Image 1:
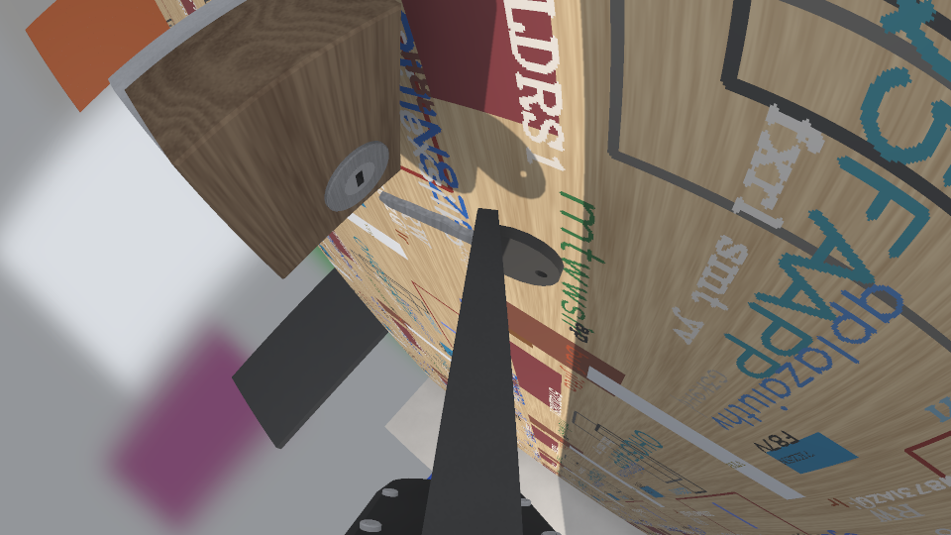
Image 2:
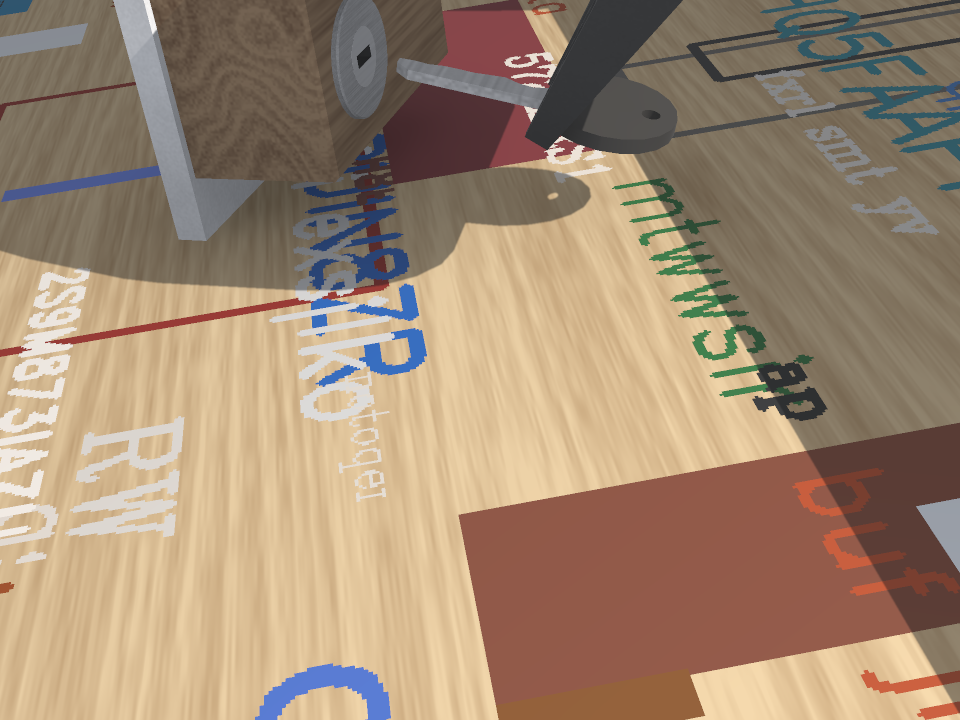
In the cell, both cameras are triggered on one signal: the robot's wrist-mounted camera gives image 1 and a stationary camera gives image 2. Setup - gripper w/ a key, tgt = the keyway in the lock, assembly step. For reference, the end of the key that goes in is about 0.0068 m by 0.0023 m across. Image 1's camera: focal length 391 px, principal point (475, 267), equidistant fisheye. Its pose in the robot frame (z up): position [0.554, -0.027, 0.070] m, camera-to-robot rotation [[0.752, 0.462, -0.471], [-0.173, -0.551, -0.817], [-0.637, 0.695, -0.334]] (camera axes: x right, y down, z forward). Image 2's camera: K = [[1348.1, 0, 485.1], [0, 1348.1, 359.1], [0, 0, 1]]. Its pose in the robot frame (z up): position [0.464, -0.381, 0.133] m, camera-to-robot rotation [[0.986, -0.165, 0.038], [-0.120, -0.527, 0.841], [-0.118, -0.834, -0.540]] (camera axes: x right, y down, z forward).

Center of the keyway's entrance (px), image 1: (359, 178)
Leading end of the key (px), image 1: (381, 195)
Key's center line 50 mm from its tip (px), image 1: (529, 263)
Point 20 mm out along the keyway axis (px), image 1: (405, 218)
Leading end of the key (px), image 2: (398, 64)
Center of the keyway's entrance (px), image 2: (364, 56)
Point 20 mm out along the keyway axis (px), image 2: (451, 56)
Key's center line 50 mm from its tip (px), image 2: (629, 117)
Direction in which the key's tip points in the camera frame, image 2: [-0.97, -0.24, 0.10]
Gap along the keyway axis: 8.4 mm
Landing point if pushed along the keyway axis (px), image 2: (361, 64)
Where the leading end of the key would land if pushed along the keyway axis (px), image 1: (362, 179)
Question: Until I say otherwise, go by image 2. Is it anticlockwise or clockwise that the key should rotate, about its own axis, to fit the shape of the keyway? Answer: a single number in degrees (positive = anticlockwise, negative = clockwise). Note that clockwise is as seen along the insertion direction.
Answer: -2
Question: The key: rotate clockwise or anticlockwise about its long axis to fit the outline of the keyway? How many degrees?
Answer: Clockwise, 2 deg
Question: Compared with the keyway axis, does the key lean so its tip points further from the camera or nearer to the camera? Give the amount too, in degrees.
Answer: Nearer, 10 deg
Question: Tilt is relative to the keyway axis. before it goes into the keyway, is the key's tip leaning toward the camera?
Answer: yes
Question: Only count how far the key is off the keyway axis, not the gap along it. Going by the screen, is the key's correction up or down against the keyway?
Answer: The correction is up on the screen.
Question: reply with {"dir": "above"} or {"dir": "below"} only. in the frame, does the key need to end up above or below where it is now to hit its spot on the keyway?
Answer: {"dir": "above"}
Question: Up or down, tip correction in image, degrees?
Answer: Down 12°
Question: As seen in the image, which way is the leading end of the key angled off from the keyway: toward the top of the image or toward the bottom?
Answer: top
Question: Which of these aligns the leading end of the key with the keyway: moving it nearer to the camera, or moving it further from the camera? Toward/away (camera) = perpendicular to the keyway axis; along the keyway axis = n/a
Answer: Further
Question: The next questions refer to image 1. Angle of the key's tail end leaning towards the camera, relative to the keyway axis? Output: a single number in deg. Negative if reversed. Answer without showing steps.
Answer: 0
